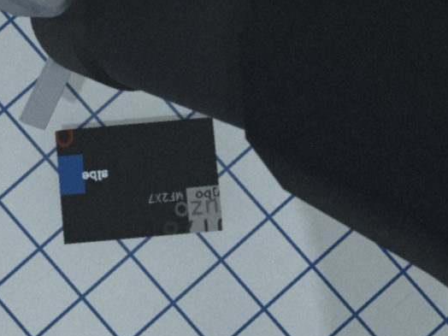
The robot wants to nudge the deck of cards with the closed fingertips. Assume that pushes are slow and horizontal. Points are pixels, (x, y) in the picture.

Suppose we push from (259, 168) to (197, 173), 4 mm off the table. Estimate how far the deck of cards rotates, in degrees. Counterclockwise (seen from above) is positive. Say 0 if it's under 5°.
0
